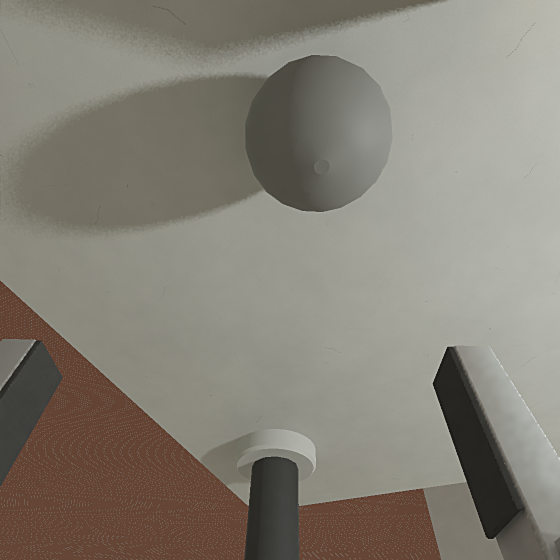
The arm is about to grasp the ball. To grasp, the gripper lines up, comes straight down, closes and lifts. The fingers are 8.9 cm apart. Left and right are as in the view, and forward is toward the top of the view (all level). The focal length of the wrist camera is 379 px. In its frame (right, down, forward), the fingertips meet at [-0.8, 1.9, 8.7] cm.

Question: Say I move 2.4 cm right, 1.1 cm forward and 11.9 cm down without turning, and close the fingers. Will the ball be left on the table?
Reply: No.

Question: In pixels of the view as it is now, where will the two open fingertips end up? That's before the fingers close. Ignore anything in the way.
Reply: [223, 141] and [418, 141]

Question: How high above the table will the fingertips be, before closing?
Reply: 4.3 cm

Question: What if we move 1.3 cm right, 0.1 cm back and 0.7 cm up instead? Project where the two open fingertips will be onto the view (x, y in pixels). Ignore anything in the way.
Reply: [100, 388] and [509, 396]

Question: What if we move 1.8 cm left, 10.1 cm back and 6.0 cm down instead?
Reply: [148, 394] and [318, 397]

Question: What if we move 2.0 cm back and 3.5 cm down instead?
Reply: [126, 315] and [391, 318]

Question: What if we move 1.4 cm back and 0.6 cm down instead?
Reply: [84, 374] and [418, 379]
